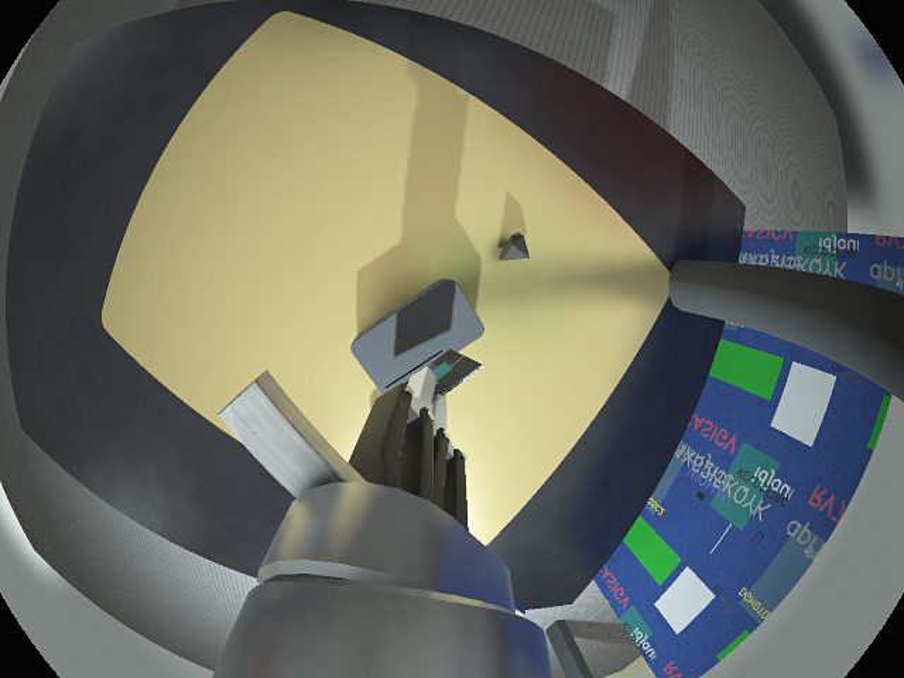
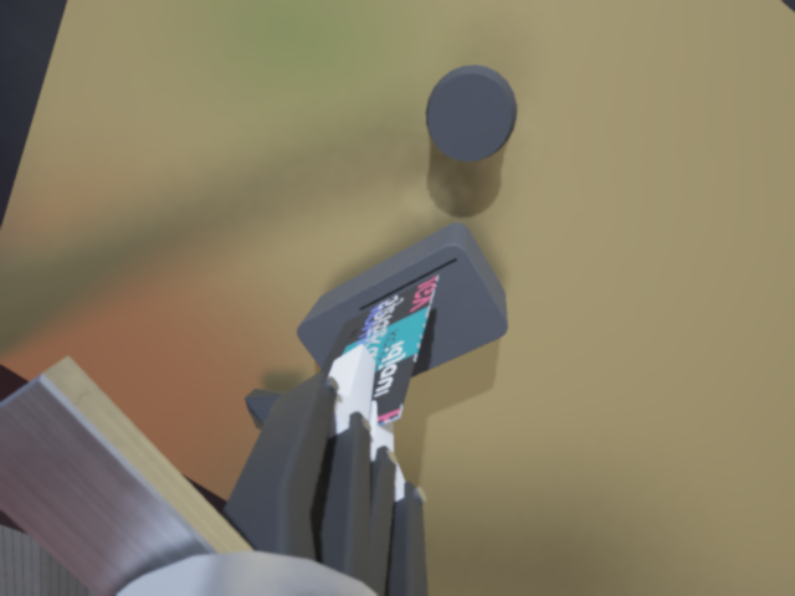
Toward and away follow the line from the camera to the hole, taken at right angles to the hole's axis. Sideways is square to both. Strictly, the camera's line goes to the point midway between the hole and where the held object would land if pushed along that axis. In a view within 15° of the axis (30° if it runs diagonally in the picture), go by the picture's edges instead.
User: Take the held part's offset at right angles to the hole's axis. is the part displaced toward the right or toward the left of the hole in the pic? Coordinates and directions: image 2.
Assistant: toward the left
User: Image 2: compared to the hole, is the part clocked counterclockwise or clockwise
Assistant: counterclockwise
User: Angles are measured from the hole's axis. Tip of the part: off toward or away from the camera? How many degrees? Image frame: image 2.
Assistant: Toward, 9°
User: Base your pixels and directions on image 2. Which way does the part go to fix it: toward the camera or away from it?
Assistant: Toward the camera, 5 mm.
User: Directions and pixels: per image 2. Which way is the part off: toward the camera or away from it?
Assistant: Away from the camera, 5 mm.
